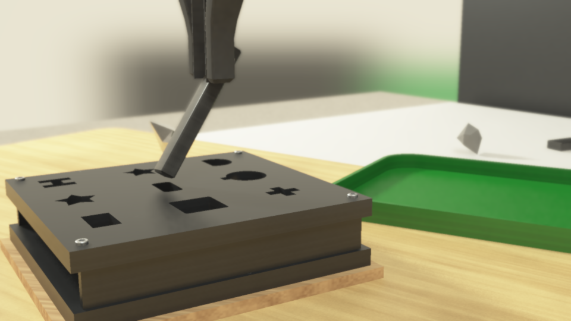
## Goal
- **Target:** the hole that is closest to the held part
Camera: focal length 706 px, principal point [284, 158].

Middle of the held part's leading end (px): [163, 175]
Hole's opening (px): [167, 186]
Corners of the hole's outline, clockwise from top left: [150, 184], [169, 181], [184, 189], [164, 192]
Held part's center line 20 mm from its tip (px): [185, 133]
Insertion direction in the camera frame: [0.00, 0.98, 0.21]
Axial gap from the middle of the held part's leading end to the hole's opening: 5.4 mm
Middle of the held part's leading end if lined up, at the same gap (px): [166, 174]
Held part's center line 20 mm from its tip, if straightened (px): [161, 127]
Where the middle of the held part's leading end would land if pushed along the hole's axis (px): [163, 187]
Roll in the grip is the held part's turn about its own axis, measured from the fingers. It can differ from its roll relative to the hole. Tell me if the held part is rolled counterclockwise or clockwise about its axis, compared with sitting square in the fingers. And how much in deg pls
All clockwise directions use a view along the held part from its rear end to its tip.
7° clockwise
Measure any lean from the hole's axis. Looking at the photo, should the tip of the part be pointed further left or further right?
It should be pointed further right.
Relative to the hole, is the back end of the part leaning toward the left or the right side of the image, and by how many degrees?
Toward the right side, 30 degrees
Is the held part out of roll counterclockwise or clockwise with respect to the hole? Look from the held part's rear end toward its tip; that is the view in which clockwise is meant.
Clockwise
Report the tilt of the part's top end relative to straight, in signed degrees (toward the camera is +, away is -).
-17°
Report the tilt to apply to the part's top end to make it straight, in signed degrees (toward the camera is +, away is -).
+17°
